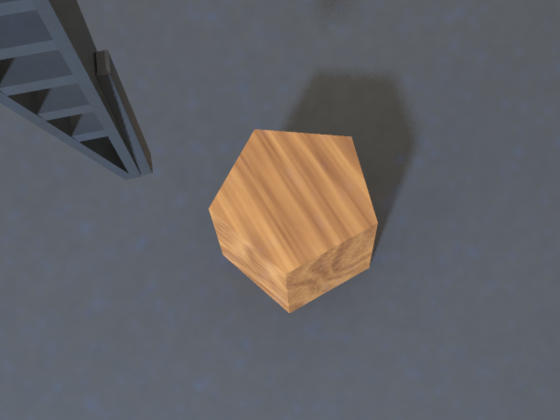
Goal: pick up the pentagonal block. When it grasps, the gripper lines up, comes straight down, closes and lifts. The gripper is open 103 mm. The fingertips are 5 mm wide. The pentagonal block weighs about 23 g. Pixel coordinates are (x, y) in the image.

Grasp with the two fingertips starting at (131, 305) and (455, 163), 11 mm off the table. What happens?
It's held firmly, and lifts cleanly.
